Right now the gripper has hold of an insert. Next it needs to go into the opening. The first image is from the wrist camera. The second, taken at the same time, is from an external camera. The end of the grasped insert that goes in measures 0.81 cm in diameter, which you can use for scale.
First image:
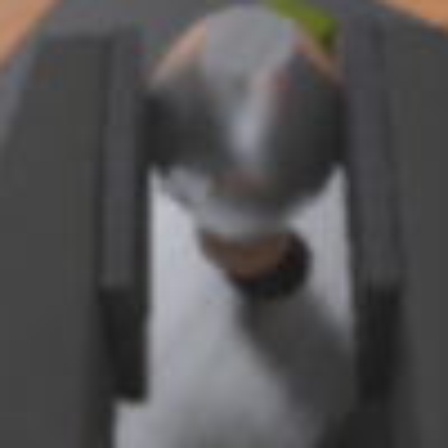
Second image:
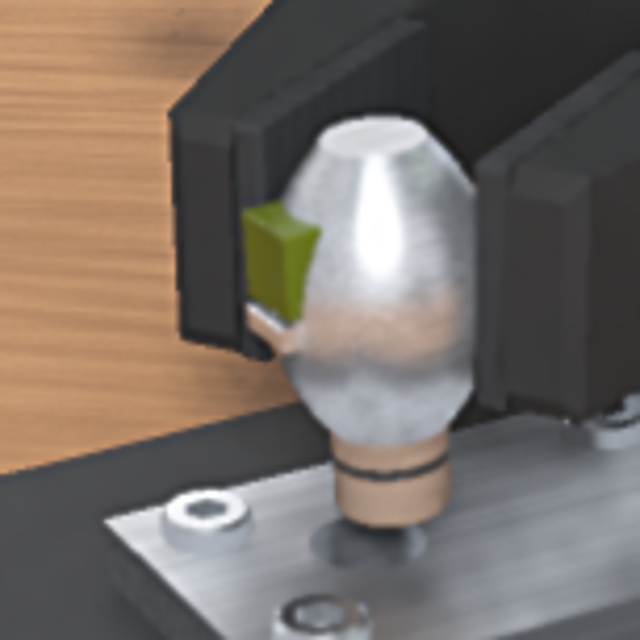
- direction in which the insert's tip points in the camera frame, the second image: [0.10, 0.84, 0.53]
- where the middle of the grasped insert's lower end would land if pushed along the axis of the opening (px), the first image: [242, 261]
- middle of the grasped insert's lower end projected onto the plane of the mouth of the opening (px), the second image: [394, 548]
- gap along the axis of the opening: 4 mm
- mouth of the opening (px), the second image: [367, 542]
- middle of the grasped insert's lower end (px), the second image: [393, 500]
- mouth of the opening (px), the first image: [267, 260]
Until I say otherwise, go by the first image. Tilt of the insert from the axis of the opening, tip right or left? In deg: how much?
left, 2°
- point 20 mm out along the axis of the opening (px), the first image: [265, 127]
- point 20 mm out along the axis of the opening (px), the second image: [363, 278]
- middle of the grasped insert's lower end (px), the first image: [242, 237]
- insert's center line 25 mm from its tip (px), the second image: [374, 160]
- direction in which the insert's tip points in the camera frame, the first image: [0.03, 0.63, 0.78]
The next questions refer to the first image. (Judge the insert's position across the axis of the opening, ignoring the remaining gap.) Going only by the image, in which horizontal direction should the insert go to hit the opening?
Rightward
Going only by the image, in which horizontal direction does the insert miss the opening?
Leftward
